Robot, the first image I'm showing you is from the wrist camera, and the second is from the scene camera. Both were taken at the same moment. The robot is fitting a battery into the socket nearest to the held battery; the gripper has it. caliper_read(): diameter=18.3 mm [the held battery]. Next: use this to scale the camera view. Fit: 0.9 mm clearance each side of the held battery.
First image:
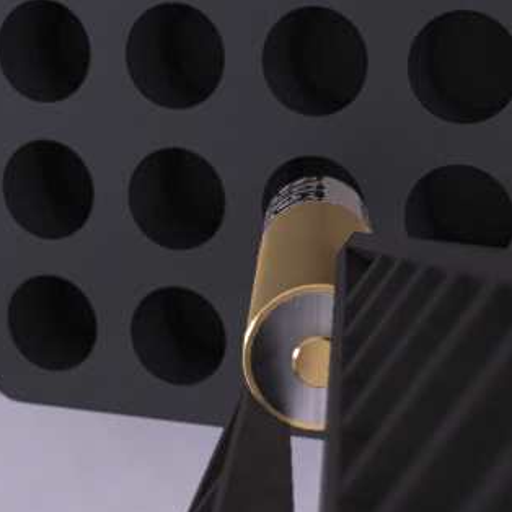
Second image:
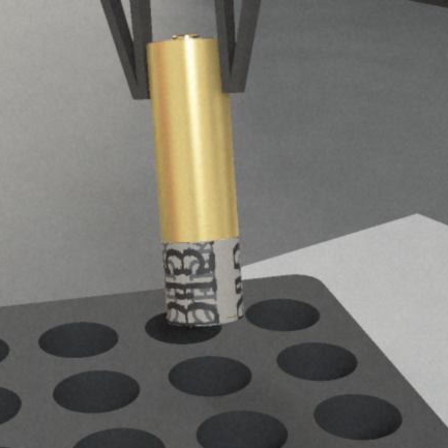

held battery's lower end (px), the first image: (317, 227)
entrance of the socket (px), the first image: (313, 209)
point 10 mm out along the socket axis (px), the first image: (296, 220)
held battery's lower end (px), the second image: (206, 319)
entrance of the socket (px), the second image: (210, 375)
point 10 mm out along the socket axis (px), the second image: (210, 338)
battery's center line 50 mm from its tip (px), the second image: (190, 107)
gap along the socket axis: 13 mm
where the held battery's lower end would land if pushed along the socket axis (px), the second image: (206, 366)
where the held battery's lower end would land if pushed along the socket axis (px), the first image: (337, 212)

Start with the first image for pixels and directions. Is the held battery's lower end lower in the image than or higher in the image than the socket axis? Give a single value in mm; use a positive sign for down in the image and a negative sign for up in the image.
0

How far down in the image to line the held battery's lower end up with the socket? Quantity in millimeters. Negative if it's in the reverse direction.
0

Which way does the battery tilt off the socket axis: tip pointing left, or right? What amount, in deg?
left, 17°

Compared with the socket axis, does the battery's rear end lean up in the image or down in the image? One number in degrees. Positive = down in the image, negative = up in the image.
+1

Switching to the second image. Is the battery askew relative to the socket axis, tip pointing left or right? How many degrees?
right, 4°

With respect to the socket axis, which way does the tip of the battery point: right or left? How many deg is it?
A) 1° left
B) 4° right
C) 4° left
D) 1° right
B
